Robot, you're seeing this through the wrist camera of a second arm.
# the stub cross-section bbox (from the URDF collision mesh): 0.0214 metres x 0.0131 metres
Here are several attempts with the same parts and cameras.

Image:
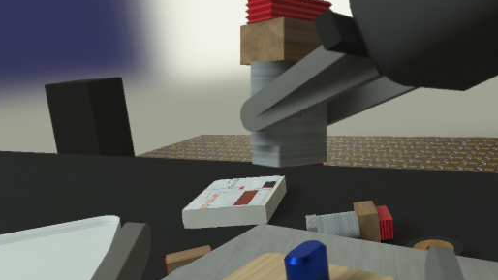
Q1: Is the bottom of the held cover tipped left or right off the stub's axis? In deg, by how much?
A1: left, 6.8°
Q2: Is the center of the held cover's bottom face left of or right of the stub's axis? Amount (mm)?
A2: left, 1.9 mm
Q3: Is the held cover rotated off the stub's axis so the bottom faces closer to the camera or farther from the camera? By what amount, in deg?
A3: closer, 7.7°
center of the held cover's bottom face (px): (290, 163)

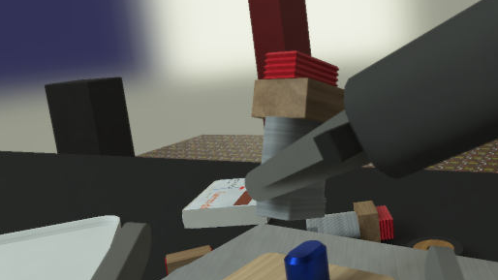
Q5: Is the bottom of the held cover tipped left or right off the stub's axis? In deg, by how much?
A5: left, 11.8°
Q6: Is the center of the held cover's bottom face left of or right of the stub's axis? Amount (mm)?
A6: left, 4.3 mm
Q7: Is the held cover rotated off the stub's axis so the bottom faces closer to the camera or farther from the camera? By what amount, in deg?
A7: closer, 13.9°
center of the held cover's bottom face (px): (290, 216)

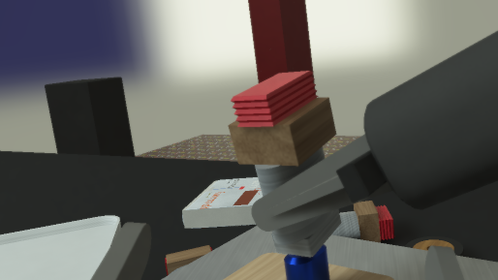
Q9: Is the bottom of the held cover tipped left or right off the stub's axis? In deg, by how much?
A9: right, 6.0°
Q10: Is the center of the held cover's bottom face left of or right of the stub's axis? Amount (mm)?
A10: right, 2.5 mm
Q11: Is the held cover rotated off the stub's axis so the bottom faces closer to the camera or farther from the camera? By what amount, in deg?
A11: farther, 7.4°
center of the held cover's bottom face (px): (309, 237)

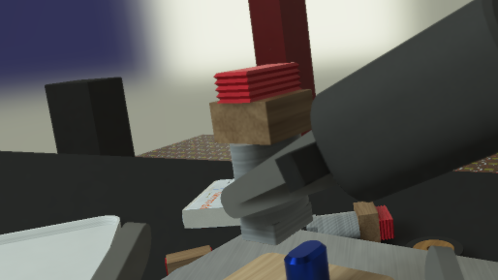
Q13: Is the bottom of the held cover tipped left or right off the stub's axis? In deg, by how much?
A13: right, 0.1°
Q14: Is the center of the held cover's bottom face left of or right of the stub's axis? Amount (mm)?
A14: left, 9.9 mm
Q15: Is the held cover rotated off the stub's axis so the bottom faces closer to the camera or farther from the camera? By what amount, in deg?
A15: farther, 0.1°
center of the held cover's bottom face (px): (278, 230)

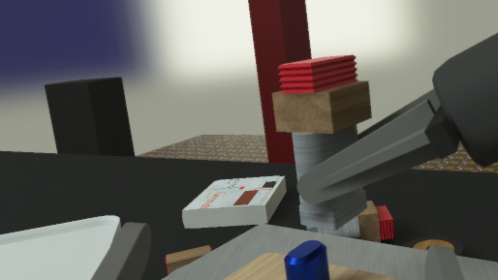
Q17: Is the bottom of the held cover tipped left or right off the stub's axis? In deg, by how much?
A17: 0.0°
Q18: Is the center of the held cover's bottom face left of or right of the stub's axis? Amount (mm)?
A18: right, 14.2 mm
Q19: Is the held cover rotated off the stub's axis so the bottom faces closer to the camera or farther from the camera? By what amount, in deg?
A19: farther, 0.5°
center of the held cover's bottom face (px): (335, 216)

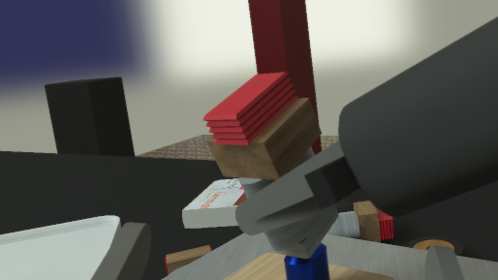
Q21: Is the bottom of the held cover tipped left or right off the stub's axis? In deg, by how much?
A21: right, 13.6°
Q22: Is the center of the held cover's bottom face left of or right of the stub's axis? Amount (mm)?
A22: right, 1.8 mm
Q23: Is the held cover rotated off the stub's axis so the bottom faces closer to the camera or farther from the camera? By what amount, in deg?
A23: farther, 15.4°
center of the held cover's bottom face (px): (307, 233)

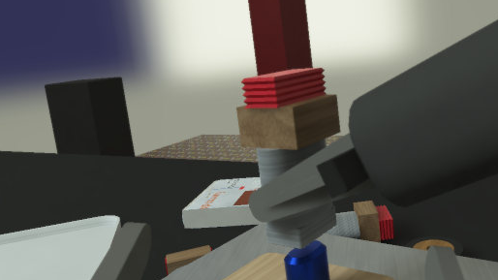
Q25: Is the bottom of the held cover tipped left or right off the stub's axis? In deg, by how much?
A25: 0.0°
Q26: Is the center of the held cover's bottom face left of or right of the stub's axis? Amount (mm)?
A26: 0.0 mm
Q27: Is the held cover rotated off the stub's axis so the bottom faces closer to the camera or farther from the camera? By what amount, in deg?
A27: 0.0°
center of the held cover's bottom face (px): (303, 233)

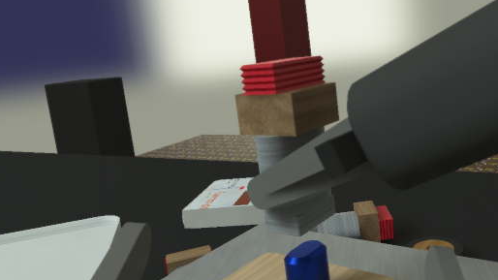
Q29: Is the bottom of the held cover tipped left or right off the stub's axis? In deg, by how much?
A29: left, 0.1°
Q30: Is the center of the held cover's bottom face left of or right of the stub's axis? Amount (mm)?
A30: 0.0 mm
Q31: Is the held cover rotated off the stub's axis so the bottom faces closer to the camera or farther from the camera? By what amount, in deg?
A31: closer, 0.1°
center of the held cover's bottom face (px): (301, 221)
